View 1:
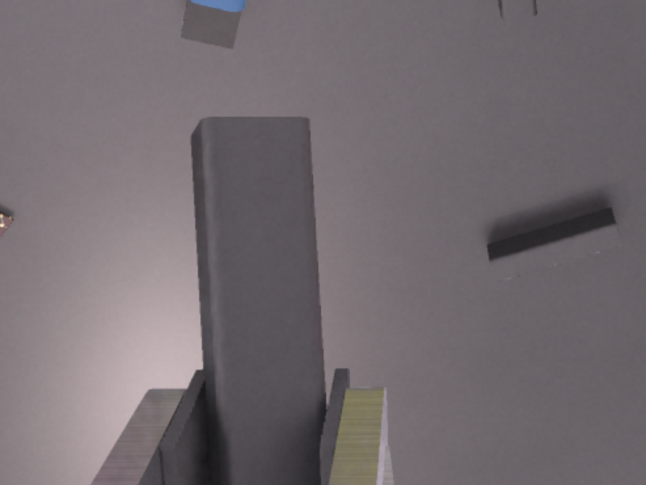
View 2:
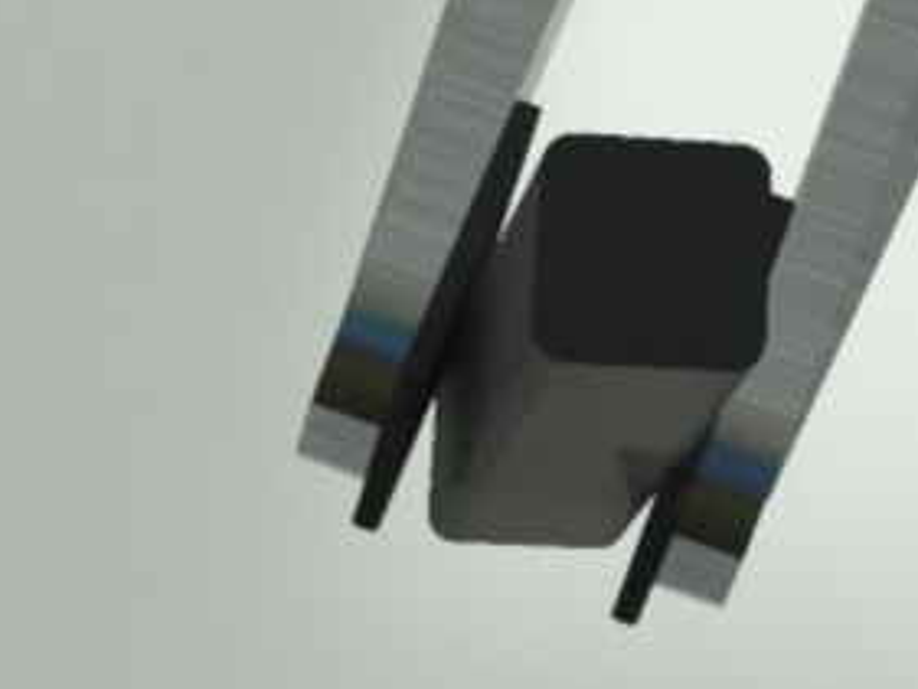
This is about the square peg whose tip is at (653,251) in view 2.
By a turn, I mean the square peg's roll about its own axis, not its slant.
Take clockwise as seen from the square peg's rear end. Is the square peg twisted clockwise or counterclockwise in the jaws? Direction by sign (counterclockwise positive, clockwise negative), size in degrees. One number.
-17.9
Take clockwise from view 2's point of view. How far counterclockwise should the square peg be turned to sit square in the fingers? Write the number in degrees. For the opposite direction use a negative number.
-17.9
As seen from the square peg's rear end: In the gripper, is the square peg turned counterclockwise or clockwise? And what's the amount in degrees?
17.9° clockwise
